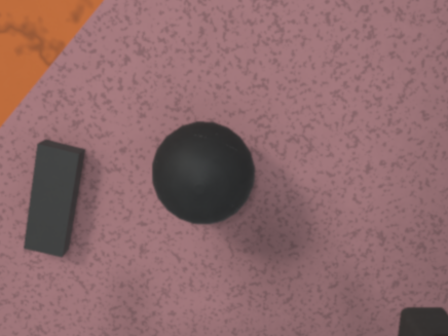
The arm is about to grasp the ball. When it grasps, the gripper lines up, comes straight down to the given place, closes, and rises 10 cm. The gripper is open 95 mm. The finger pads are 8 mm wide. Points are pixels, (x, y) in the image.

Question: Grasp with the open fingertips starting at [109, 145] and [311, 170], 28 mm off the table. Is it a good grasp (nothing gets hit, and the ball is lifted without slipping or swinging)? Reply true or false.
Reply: true
